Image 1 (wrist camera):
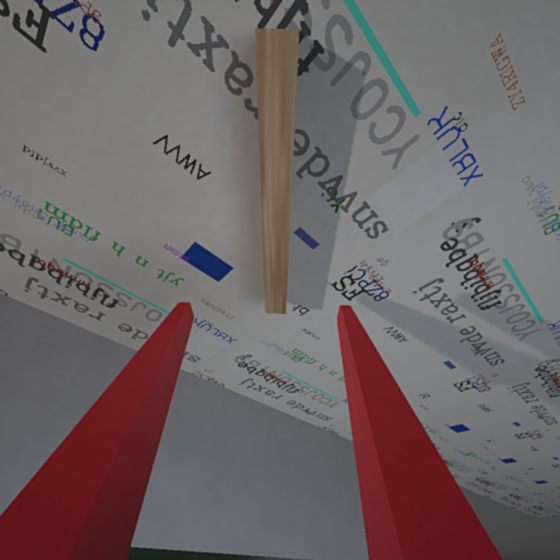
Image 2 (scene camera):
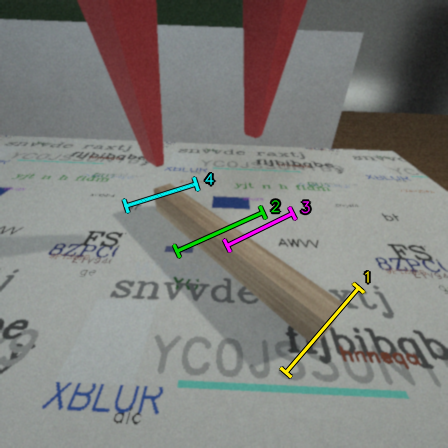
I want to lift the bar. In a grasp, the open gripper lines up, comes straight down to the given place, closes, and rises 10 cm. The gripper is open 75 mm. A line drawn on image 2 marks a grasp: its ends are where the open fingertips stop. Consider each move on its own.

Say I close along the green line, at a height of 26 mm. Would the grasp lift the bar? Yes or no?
No

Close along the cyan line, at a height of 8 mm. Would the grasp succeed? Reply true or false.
false

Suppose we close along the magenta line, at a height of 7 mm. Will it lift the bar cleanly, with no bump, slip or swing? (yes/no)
no
